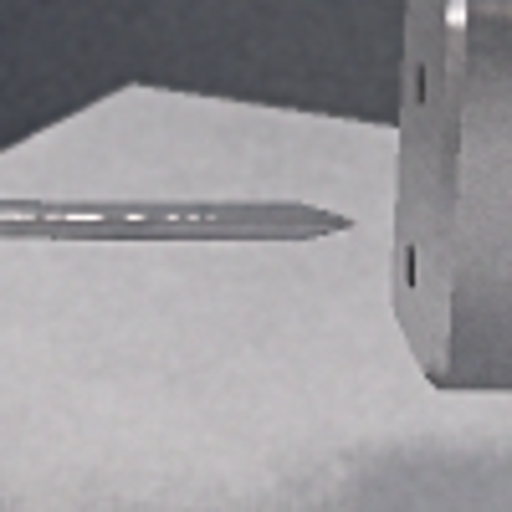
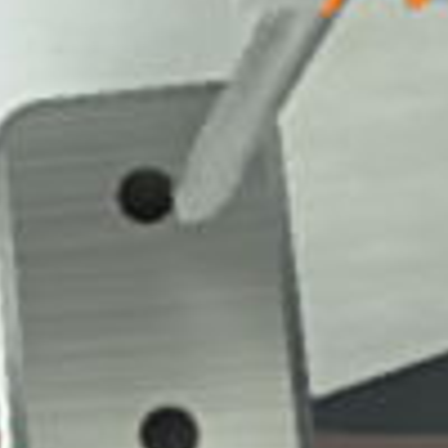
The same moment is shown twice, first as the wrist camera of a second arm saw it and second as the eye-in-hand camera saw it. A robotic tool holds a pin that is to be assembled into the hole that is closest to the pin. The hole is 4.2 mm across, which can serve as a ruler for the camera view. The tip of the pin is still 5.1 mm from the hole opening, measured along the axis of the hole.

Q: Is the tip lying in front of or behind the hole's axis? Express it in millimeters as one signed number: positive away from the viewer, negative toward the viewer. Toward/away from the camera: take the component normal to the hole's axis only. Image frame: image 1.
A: +1.0
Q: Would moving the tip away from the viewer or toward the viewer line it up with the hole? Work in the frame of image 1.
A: Toward
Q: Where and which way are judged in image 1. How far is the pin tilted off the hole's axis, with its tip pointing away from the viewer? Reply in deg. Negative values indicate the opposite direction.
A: -11
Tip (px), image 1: x=356, y=223
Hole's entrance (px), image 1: x=410, y=266
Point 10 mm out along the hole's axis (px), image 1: x=307, y=265
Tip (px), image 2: x=184, y=219
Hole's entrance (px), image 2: x=146, y=195
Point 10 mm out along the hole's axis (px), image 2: x=145, y=157
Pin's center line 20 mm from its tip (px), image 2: x=246, y=110
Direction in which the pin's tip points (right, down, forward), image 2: [0.02, 0.31, 0.95]
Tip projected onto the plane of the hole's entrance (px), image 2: x=183, y=237
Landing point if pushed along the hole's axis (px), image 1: x=407, y=223
